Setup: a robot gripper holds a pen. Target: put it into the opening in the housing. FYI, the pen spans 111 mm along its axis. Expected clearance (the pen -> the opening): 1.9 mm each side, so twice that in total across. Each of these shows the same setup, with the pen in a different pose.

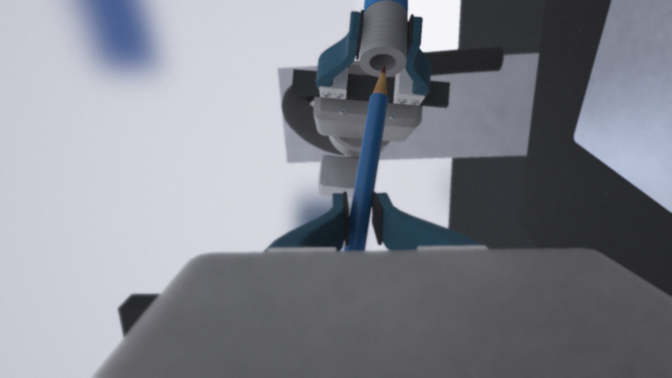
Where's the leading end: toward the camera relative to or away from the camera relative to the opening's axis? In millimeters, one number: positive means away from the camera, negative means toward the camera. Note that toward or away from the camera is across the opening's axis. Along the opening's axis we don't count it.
2.6
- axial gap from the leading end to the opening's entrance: 0.2 mm

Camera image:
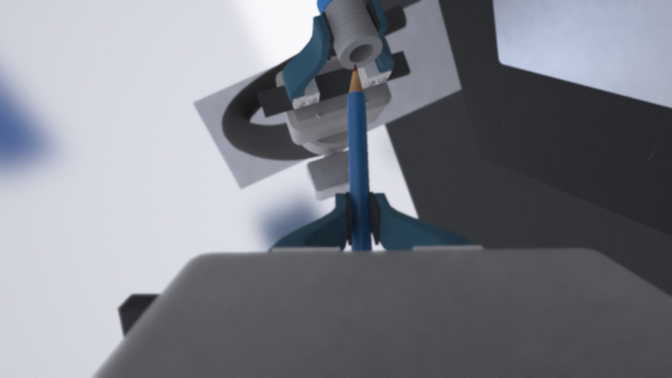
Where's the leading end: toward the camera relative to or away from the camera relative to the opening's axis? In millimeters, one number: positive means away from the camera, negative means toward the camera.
-1.9
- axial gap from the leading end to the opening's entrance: 5.0 mm

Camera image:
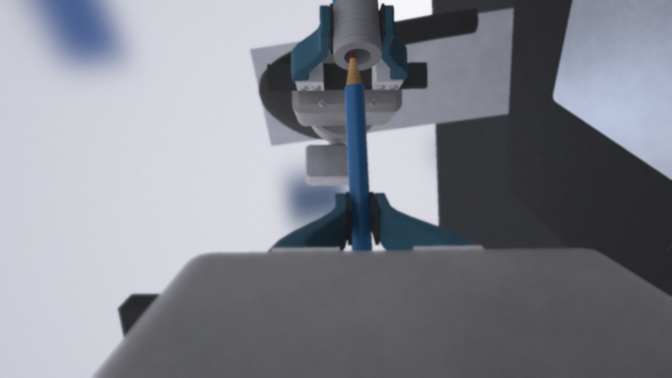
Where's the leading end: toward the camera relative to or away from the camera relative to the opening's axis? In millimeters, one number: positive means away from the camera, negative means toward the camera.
-6.6
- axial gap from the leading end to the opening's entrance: 0.8 mm

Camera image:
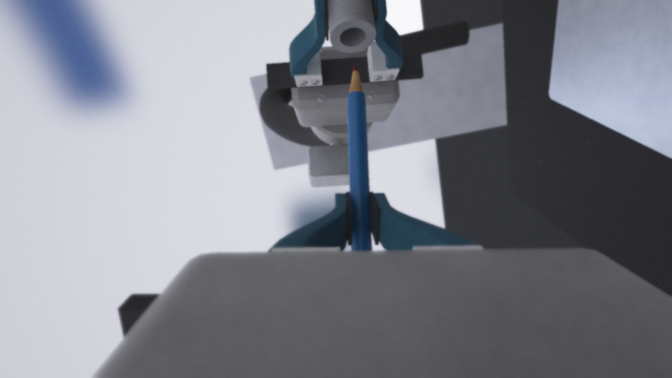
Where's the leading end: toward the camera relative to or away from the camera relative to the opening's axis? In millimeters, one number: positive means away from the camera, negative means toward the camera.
4.6
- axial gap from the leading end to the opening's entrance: 11.6 mm

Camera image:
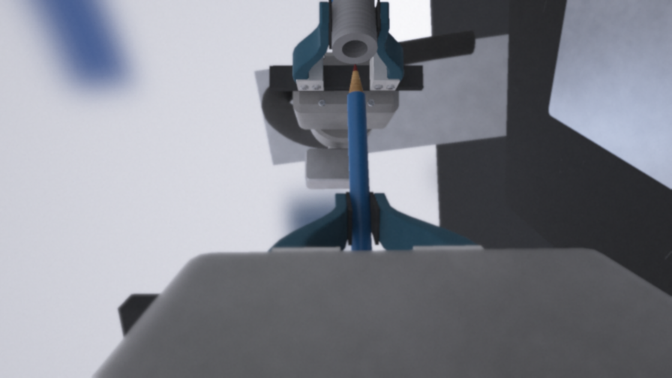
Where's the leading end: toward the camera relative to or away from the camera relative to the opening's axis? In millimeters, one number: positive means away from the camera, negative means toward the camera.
0.0
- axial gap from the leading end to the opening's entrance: 8.7 mm

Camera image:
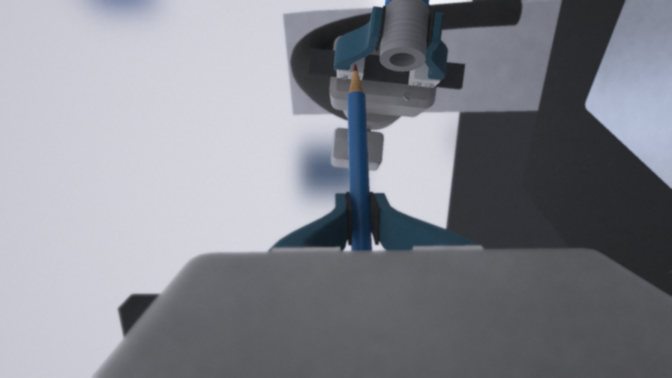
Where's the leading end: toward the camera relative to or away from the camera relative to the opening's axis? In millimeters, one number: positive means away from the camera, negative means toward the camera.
-4.3
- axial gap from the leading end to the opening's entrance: 6.3 mm

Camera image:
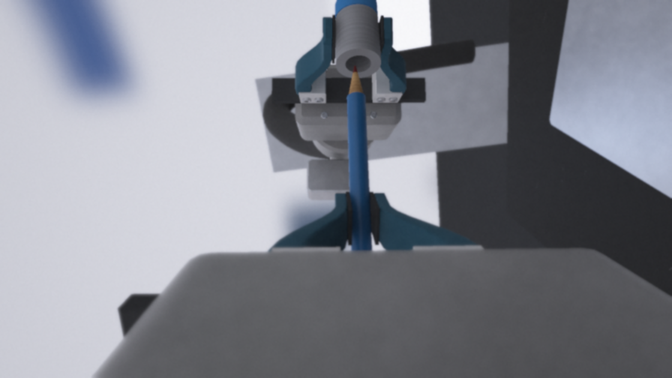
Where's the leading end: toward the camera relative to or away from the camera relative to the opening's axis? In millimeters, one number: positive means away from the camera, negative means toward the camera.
-1.0
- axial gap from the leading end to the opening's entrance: 1.8 mm

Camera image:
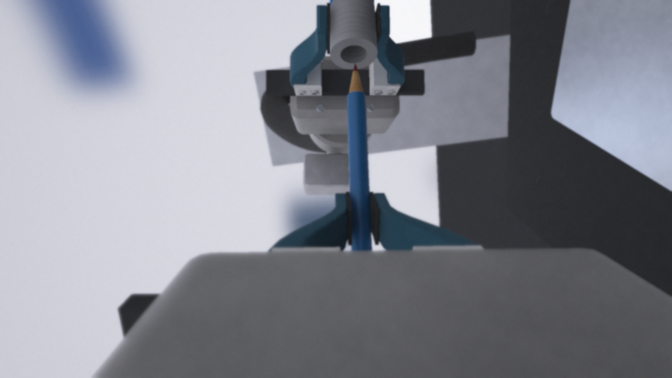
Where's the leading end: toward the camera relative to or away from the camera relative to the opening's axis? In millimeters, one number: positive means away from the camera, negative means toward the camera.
5.1
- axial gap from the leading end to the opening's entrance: 1.6 mm
